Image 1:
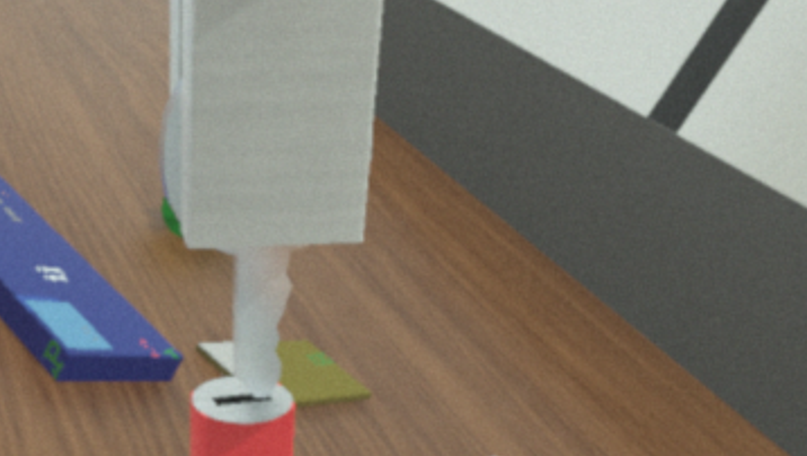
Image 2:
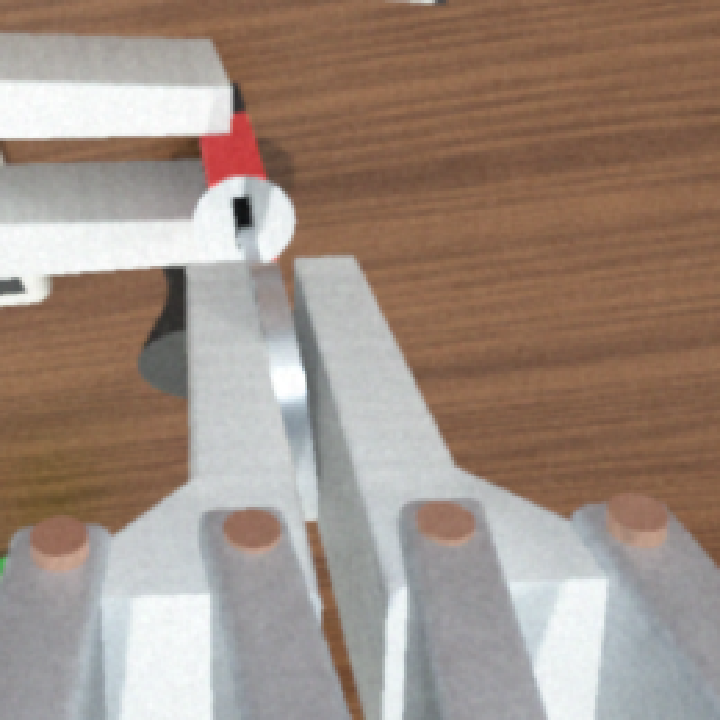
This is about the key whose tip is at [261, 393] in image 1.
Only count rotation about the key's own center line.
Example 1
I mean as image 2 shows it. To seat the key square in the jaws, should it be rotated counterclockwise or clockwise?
clockwise
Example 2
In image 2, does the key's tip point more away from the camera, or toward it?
away
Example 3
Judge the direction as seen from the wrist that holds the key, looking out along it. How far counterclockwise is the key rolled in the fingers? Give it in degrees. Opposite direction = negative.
6
